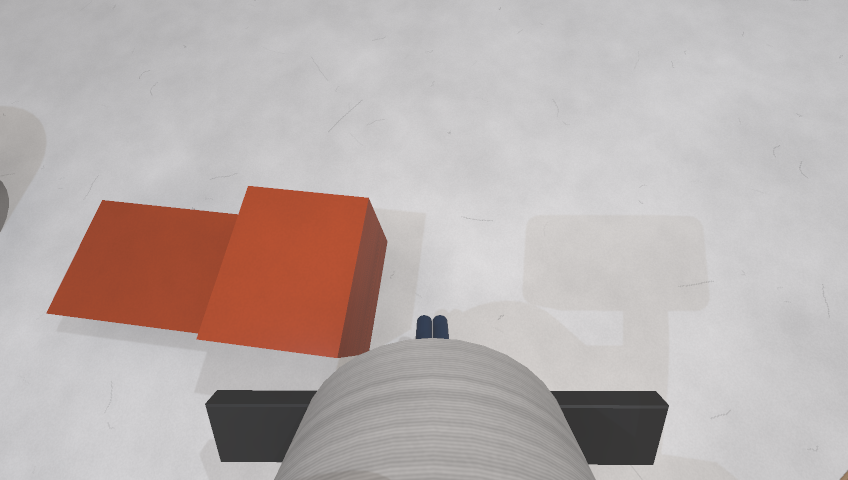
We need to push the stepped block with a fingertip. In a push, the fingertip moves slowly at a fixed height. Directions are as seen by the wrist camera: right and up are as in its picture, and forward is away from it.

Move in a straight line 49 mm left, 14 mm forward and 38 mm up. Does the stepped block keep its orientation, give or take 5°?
No
